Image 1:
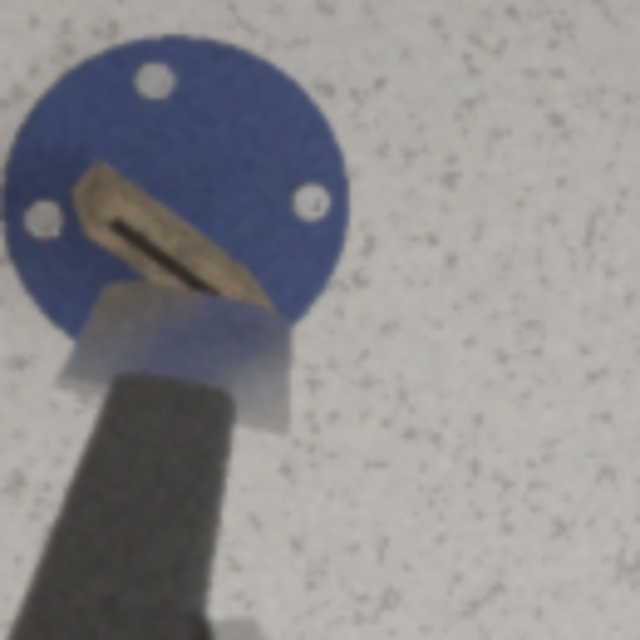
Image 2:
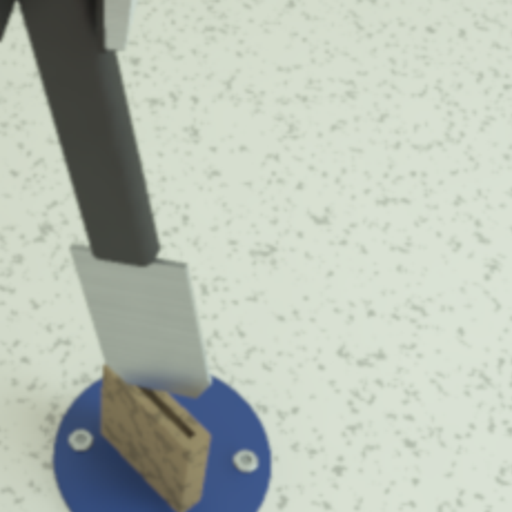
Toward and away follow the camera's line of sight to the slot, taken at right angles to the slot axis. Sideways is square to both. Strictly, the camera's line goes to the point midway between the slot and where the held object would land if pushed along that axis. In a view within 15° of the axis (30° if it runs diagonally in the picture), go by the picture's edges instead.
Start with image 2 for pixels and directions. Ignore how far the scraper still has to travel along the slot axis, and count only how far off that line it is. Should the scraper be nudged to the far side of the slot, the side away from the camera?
Yes

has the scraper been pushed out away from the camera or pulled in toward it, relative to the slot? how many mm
pulled in toward the camera, 1.5 mm

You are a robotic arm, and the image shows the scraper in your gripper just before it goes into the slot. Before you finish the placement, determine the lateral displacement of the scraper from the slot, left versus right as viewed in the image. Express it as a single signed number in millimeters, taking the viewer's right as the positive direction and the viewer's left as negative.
+1.5 mm

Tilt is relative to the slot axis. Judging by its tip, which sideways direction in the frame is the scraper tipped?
Right

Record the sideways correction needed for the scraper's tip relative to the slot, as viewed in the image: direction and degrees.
Left, 12°

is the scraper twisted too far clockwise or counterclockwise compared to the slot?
counterclockwise
